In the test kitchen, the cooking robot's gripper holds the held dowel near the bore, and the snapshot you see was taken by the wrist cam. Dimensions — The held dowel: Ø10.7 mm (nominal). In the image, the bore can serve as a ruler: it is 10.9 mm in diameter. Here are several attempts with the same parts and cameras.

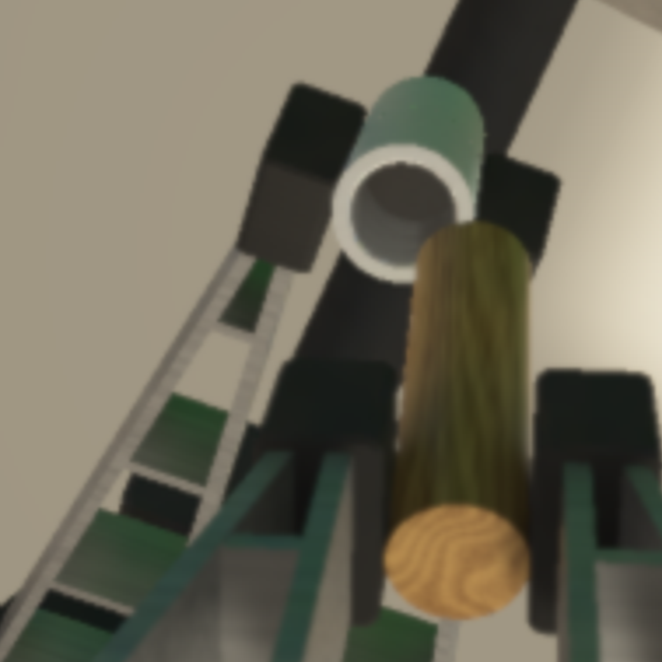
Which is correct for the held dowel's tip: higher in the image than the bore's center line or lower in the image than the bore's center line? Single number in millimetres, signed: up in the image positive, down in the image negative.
0.0
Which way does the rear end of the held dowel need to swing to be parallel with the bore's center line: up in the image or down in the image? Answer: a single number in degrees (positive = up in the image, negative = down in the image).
15
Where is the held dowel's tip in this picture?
[473, 271]

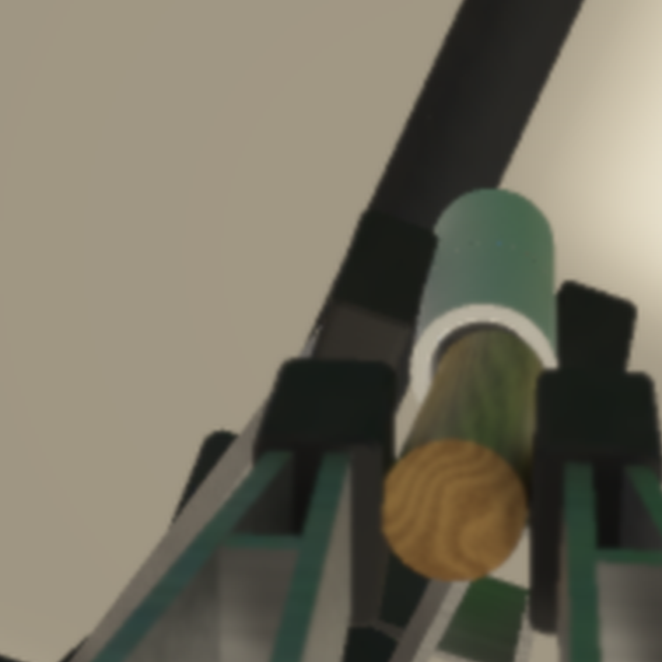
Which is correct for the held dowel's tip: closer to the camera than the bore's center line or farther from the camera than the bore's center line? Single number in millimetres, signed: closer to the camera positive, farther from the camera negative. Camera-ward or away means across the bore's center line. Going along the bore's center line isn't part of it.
3.5
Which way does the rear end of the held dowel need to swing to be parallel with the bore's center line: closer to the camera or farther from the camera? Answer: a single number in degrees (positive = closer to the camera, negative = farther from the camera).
-10
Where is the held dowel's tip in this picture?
[492, 385]
